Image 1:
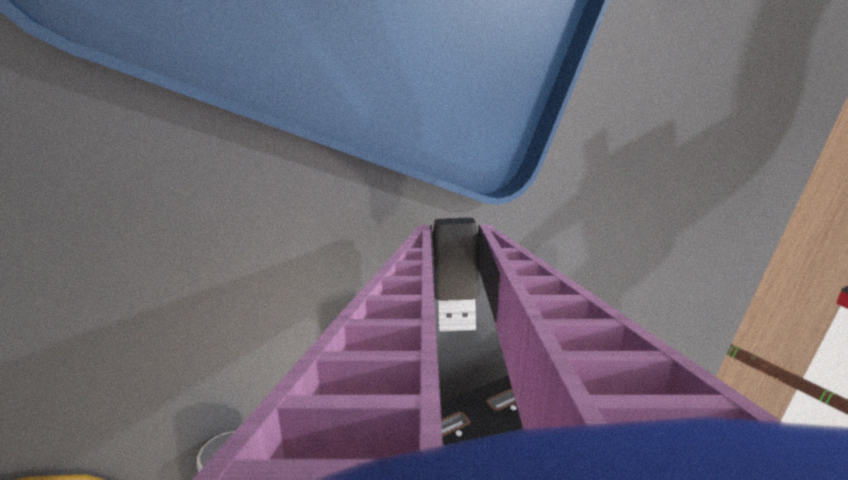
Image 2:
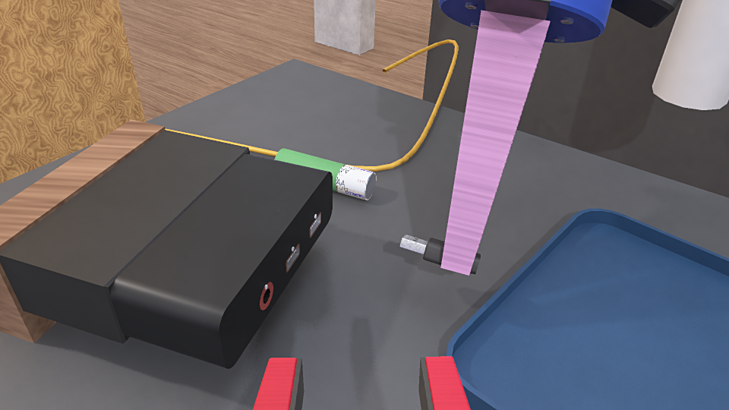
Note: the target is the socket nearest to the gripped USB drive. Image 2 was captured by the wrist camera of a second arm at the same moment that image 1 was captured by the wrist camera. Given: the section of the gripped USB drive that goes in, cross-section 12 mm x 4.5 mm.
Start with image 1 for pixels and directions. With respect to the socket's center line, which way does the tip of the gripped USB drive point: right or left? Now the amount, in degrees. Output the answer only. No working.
right, 4°
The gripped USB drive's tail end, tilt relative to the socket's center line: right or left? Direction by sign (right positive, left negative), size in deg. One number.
-4
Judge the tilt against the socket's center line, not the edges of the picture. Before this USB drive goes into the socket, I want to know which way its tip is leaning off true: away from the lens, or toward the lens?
Toward the lens
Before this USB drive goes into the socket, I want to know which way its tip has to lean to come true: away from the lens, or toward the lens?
Away from the lens
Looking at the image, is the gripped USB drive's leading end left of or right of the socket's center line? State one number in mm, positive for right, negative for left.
+0.5
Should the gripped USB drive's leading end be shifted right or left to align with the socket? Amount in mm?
left, 0.5 mm
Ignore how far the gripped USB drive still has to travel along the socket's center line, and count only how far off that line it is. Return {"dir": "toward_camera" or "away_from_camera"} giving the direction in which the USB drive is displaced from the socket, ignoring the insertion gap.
{"dir": "toward_camera"}
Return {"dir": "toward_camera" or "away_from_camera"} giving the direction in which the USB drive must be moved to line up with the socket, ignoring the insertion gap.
{"dir": "away_from_camera"}
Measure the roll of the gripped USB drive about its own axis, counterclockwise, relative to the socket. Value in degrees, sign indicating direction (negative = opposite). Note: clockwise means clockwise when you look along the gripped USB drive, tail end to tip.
-30
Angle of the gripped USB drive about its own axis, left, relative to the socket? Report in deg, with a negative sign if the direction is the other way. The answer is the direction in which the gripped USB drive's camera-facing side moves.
+30
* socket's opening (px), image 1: (450, 423)
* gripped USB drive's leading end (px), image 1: (456, 327)
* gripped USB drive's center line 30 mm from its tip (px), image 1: (455, 242)
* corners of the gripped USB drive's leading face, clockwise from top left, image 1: (438, 325), (473, 323), (475, 330), (439, 331)
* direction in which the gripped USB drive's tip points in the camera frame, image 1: [0.04, 0.96, 0.28]
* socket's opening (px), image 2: (315, 224)
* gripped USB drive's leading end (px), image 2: (402, 240)
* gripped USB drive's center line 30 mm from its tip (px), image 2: (463, 259)
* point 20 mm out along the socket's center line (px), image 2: (353, 234)
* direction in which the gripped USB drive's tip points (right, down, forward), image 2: [-0.94, -0.29, 0.18]
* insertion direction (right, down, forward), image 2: [-0.94, -0.22, 0.25]
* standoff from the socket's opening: 44.5 mm
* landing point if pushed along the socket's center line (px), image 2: (316, 219)
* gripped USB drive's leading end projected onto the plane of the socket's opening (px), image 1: (451, 429)
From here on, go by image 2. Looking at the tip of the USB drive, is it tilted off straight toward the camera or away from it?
Toward
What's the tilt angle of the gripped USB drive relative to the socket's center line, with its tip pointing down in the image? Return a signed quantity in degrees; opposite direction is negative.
-4
